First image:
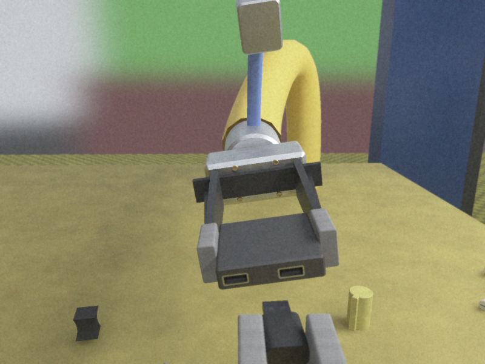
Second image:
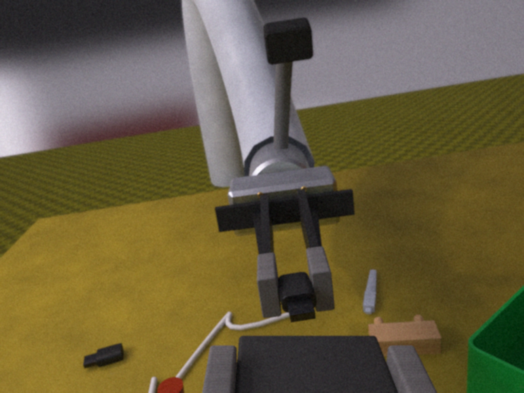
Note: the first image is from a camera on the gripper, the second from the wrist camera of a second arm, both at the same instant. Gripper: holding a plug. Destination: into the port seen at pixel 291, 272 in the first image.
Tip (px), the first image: (275, 304)
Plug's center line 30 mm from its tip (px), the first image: (286, 350)
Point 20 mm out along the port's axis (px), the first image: (296, 294)
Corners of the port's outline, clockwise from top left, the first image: (279, 269), (302, 266), (303, 274), (280, 277)
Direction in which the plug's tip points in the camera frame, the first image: [-0.08, -0.32, 0.94]
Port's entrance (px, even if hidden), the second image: (282, 348)
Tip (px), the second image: (302, 316)
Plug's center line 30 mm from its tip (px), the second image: (294, 284)
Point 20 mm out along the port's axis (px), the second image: (280, 320)
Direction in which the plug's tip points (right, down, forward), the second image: [0.07, 0.32, -0.94]
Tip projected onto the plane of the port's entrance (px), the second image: (307, 350)
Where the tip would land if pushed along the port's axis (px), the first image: (270, 276)
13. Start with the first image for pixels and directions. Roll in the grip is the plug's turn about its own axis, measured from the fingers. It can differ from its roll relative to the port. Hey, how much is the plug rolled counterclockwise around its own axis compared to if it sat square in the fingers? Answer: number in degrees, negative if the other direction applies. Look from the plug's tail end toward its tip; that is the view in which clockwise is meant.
0
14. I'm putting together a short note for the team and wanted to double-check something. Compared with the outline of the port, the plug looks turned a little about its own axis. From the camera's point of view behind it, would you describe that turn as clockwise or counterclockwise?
Clockwise
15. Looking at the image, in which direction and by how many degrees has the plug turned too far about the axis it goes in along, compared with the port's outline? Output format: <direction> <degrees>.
clockwise 8
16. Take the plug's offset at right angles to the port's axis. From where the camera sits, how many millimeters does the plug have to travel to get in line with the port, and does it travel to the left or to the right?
11 mm, to the right
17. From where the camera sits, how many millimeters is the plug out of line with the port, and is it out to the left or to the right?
11 mm, to the left
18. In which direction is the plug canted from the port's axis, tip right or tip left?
Left
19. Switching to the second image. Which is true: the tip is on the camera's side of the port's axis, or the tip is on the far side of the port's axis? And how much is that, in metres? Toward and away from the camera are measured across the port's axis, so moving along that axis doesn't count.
Far side, 0.002 m
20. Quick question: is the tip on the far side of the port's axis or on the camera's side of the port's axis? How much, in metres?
Far side, 0.002 m
